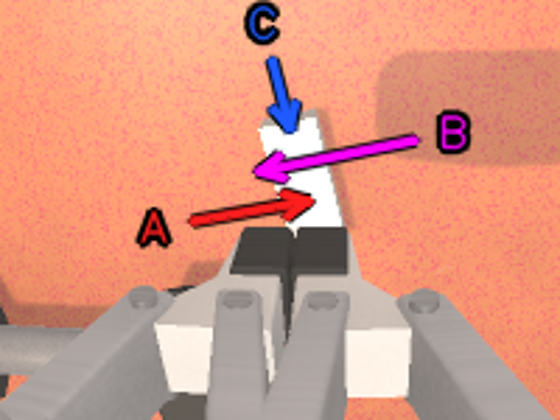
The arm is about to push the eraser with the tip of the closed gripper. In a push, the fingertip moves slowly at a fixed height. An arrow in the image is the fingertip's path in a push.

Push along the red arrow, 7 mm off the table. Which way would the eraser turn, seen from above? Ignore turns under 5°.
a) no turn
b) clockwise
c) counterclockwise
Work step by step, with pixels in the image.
The push goes from [193, 221] to [307, 201].
In the image, it goes mostly right.
The center of mass is at [304, 180].
The push's line passes below the center of mass.
Pushing right, below the center of mass, turns it counterclockwise.
Answer: c
